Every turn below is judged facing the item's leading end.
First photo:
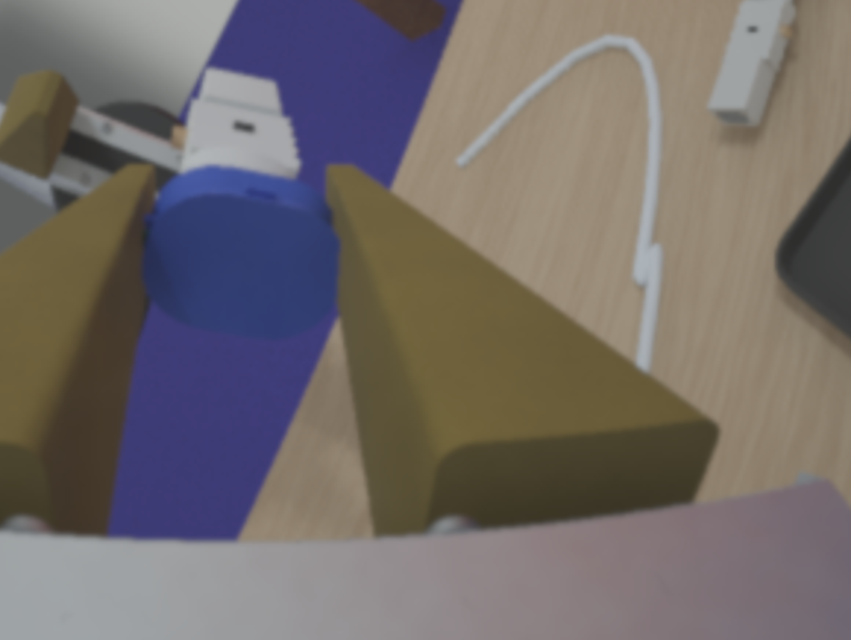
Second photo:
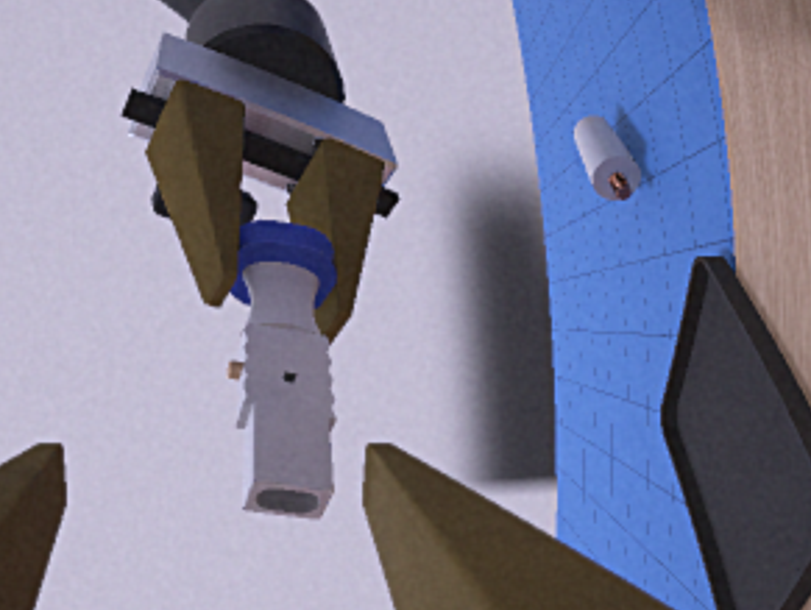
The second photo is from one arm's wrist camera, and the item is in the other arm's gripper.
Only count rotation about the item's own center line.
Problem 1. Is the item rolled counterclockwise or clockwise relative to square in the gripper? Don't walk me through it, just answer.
Counterclockwise
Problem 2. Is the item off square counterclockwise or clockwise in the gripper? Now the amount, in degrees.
13 deg counterclockwise
